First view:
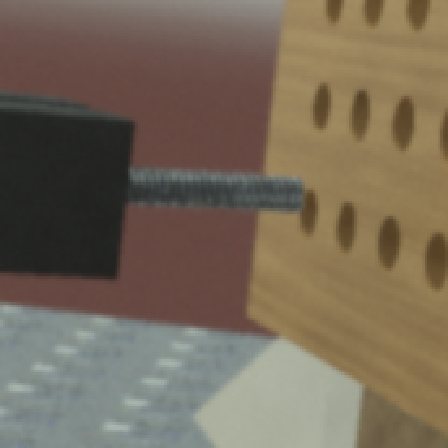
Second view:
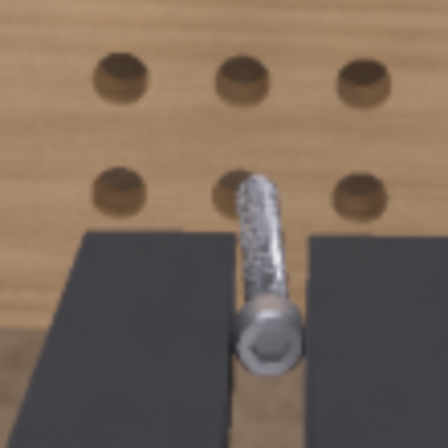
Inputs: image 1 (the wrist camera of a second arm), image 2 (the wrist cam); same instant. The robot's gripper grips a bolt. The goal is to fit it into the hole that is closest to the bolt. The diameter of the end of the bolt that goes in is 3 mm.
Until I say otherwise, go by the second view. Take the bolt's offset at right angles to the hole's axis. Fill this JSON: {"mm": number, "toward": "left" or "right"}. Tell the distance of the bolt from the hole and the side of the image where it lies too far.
{"mm": 1.4, "toward": "right"}

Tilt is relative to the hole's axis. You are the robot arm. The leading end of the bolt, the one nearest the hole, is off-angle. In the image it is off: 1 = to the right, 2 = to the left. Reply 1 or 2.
2

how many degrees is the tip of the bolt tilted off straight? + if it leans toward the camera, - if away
+2°

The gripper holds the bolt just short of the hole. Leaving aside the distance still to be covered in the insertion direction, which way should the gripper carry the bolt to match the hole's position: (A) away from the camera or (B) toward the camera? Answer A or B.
A
